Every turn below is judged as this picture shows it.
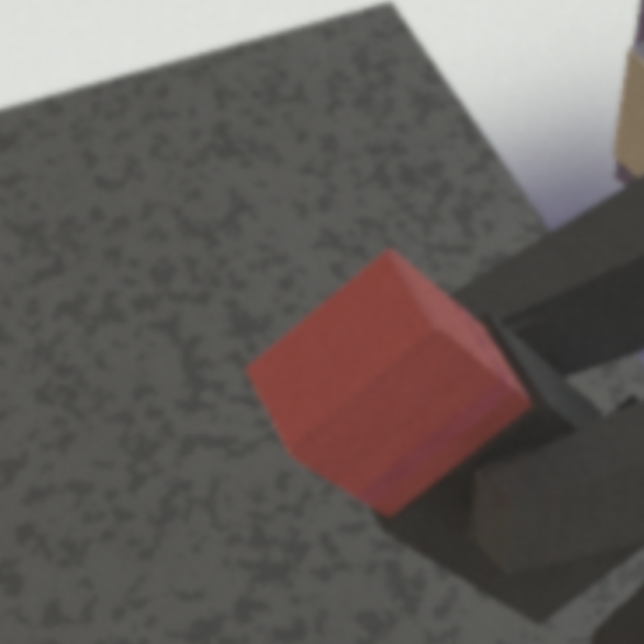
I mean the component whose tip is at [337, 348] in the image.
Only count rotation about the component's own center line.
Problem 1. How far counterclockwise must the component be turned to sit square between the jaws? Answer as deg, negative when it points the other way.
9
